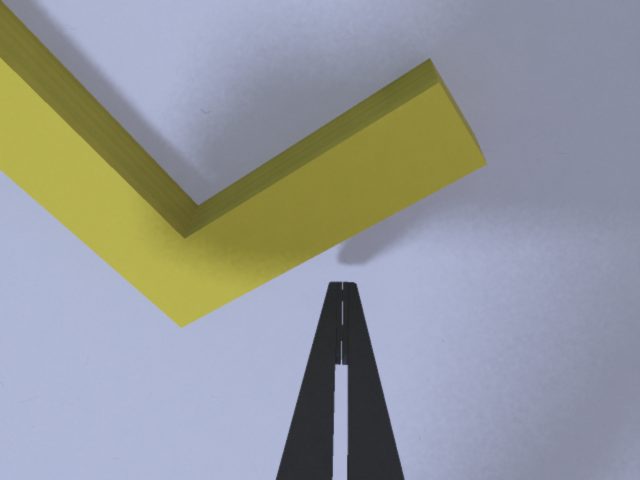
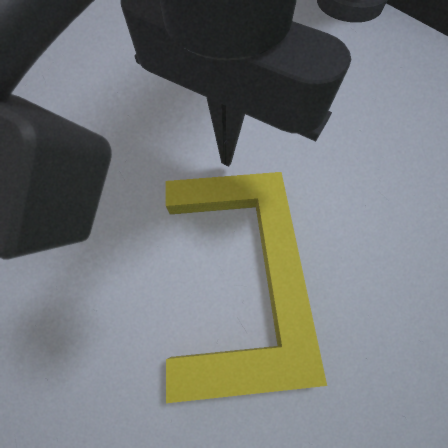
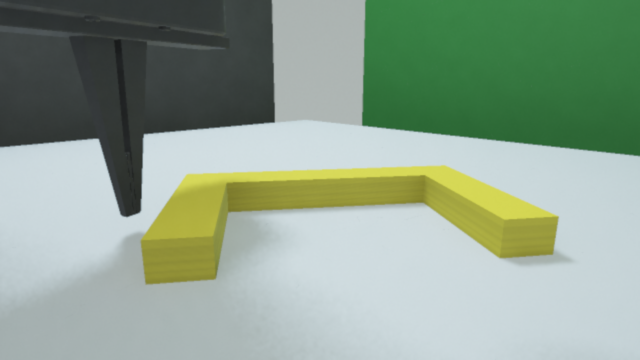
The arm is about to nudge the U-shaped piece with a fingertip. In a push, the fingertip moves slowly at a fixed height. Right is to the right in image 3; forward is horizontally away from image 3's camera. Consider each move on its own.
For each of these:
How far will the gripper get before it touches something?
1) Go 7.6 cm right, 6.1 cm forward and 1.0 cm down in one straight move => About 1.6 cm
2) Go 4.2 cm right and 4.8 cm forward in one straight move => About 1.9 cm
